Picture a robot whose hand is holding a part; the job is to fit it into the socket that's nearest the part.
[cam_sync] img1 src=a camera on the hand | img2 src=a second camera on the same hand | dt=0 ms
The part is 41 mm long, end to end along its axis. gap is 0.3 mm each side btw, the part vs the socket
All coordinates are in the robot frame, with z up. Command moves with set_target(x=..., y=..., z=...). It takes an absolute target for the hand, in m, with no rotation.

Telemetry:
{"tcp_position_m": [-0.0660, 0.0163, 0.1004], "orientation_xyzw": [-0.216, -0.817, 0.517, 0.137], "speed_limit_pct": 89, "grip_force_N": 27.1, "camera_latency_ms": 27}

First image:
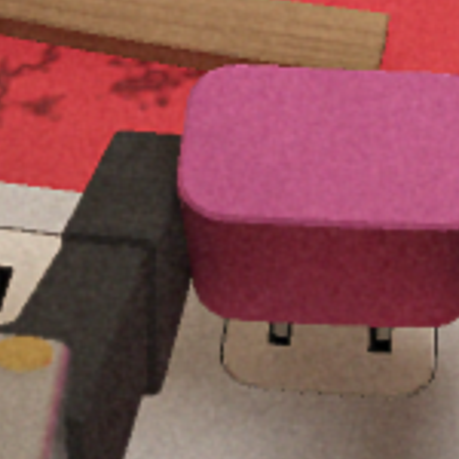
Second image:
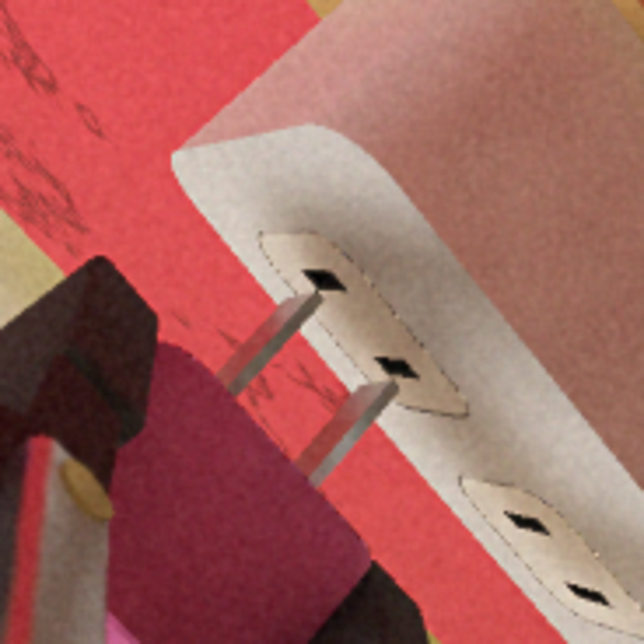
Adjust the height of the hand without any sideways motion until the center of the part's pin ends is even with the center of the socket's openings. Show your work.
Now at [-0.0660, 0.0163, 0.1004]
Move by [0.0000, 0.0000, -0.0028]
x: -0.0660 + 0.0000 = -0.0660
y: 0.0163 + 0.0000 = 0.0163
z: 0.1004 - 0.0028 = 0.0976
Final answer: set_target(x=-0.0660, y=0.0163, z=0.0976)
